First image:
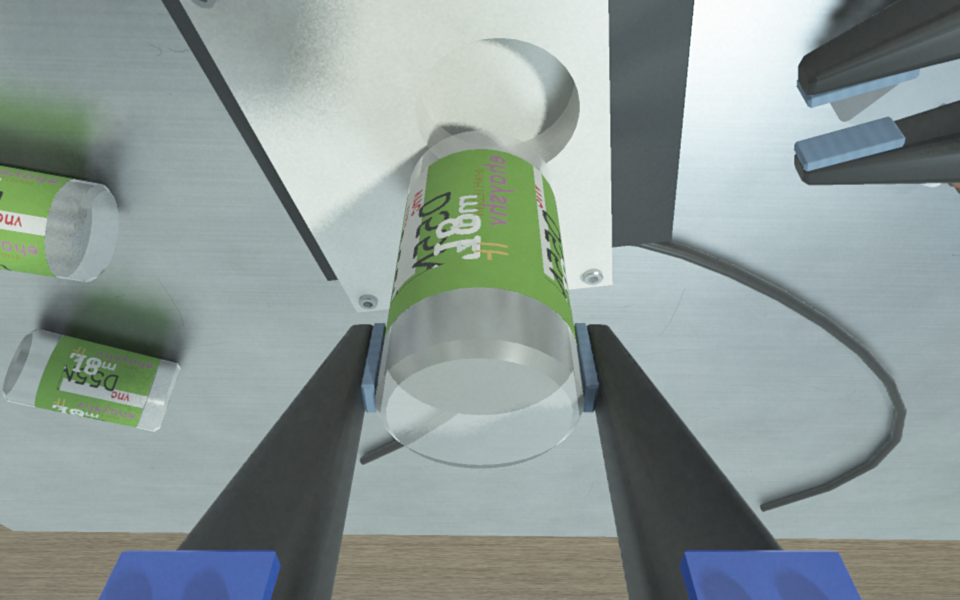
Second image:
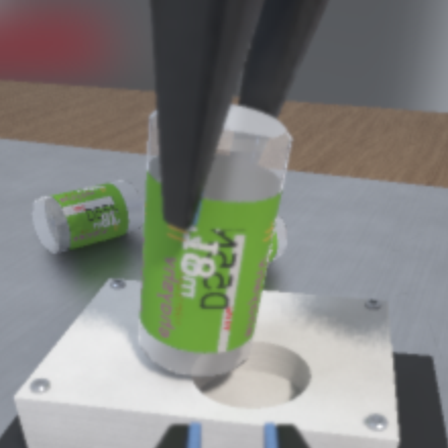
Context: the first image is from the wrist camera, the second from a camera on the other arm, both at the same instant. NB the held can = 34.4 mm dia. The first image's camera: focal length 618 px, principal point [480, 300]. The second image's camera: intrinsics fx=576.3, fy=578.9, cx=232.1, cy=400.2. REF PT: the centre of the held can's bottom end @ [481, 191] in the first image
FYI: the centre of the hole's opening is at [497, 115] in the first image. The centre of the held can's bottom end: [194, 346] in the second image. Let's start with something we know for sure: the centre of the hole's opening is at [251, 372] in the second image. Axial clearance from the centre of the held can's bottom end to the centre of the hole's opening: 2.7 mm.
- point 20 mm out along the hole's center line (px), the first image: [499, 177]
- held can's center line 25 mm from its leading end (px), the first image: [480, 258]
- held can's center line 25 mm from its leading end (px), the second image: [203, 273]
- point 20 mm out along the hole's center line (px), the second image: [252, 312]
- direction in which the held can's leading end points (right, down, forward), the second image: [-0.14, 0.76, 0.63]
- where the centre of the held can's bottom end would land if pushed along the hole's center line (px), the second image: [195, 354]
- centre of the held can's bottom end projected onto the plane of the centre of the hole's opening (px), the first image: [481, 183]
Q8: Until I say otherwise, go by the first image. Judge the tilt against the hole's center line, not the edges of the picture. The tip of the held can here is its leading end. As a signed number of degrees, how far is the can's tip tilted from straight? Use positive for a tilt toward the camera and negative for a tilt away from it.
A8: -9°
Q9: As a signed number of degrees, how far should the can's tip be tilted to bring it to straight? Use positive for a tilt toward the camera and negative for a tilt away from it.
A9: +9°
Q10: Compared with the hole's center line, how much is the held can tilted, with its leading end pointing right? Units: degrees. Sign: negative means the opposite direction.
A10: 0
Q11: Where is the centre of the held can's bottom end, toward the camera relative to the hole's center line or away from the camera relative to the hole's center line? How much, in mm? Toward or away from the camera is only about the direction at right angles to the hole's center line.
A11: 20 mm away
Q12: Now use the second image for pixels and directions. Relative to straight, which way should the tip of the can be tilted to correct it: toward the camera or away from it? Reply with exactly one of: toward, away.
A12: toward
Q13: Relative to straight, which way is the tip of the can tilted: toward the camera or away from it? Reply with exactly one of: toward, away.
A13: away
